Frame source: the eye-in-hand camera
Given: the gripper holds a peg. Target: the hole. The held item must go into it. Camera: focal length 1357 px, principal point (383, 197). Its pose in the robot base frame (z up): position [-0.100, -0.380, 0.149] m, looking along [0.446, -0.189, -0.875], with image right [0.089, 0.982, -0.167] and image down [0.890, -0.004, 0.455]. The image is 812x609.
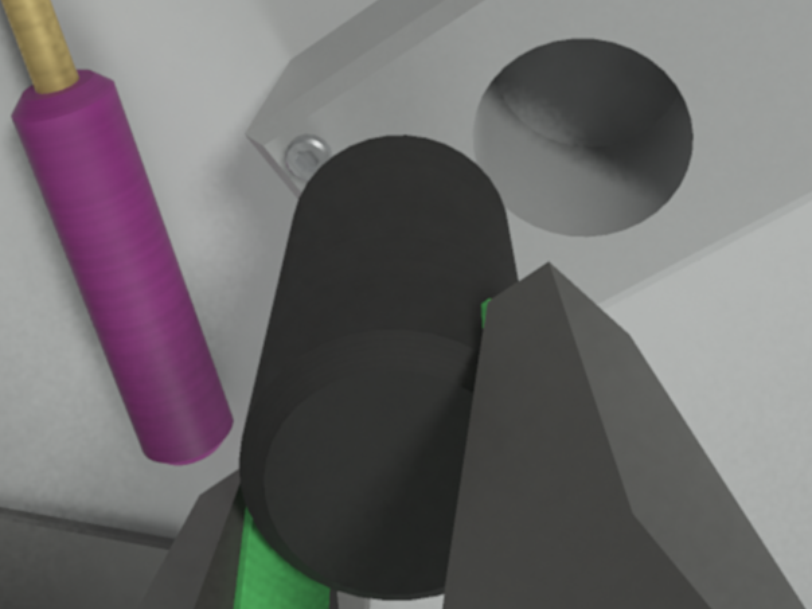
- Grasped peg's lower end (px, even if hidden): (400, 231)
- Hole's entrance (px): (581, 141)
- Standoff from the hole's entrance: 8.3 mm
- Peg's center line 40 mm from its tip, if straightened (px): (318, 481)
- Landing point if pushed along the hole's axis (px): (412, 194)

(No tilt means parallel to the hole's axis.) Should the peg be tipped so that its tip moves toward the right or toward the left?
Its tip should move toward the right.

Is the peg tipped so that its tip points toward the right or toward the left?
Its tip points toward the left.

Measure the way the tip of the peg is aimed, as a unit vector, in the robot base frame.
[0.11, -0.16, -0.98]

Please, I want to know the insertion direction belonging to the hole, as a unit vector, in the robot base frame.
[0.00, 0.00, -1.00]

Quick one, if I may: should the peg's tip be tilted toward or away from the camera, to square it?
Toward

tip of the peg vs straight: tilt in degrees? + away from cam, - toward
+8°

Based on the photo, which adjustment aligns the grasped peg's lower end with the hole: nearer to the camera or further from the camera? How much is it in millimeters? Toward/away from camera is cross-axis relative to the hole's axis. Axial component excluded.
Nearer, 10.3 mm

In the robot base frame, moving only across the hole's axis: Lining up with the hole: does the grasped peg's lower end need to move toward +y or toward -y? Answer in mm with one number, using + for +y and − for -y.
18.1

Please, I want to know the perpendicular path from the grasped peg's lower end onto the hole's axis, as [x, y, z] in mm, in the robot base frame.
[-6.1, 18.1, 0.0]

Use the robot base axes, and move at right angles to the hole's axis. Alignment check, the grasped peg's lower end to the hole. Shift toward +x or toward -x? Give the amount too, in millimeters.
-x, 6.1 mm
